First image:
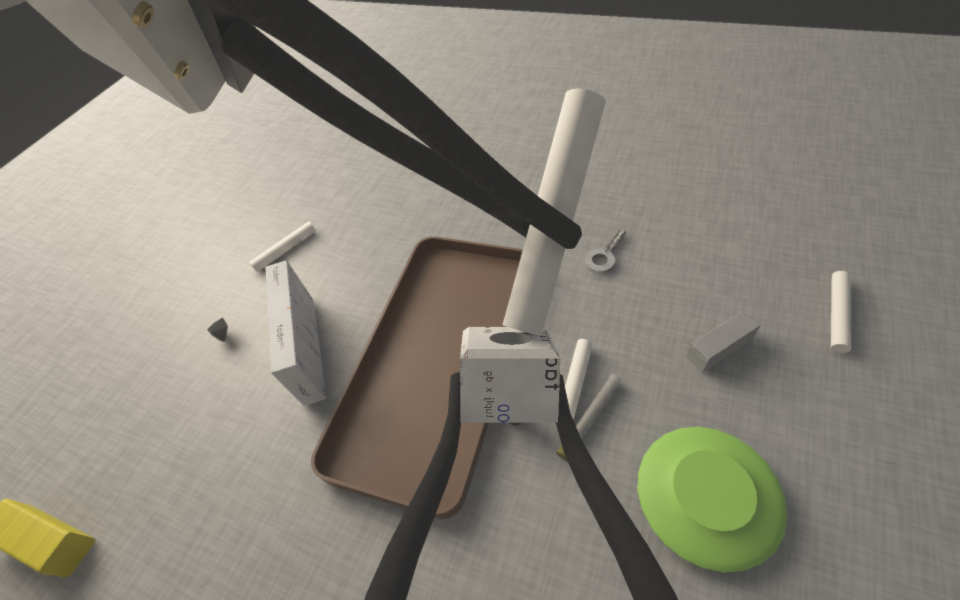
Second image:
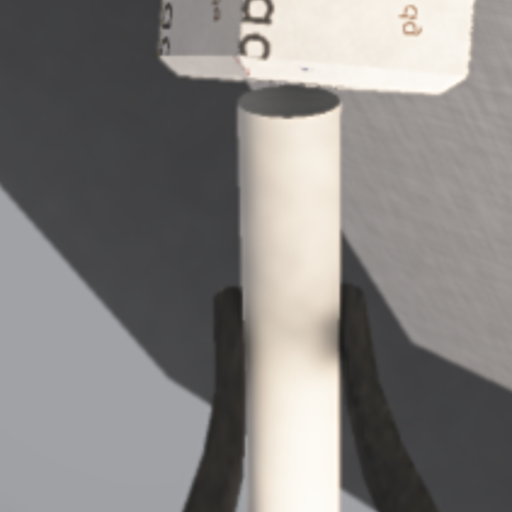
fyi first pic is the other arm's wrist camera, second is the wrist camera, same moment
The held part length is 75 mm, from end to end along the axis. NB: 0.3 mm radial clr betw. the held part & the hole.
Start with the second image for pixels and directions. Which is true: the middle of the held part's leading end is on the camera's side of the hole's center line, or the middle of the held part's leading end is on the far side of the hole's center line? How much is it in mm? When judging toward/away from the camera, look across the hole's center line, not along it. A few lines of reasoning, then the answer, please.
The second image: tip at (288, 101), hole at (291, 82)
The first image: tip at (522, 330), hole at (510, 338)
Let g be the gap along the axis, d the offset away from the second image's camera, and s the offset to the right in the second image
s ≈ -0.1 mm
In the second image it looks 2.3 mm out along the axis: 1.0 g + 0.01 d = 2.3
In the first image it looks 3.6 mm across the axis (right is positive): 0.89 d - 0.45 s = 3.6
Solving: g = 2.3 mm, d = 4.0 mm
Answer: Far side, 4.0 mm
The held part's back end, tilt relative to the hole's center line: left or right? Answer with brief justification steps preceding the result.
Tip at (288, 101)
50 mm back along its center line: (292, 447)
If it were straight, that would be at (256, 505)
The difference has a component of 32.3 px right
At about 7.71 px/mm, that's 32.3 / 7.71 = 4.2 mm
Its back end leans asin(4.2 / 50) = 5° that way, so its tip points left
Answer: Right
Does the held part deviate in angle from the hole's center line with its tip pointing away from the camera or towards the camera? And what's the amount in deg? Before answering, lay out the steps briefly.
If it were straight, the held part would be seen about 90° from end-on
It's seen about 109° from end-on
Its back end leans 109 - 90 = 19° away from the camera, so its tip points towards the camera
Answer: Towards, 19 degrees
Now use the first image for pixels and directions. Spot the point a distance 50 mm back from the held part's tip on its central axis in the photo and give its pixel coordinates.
(564, 175)
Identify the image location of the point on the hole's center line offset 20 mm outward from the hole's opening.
(511, 274)
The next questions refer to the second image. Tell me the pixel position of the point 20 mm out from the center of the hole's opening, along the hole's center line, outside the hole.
(278, 249)
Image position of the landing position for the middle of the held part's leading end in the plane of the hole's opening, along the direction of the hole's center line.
(290, 83)
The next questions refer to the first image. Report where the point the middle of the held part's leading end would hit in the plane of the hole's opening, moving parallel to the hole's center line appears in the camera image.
(521, 336)
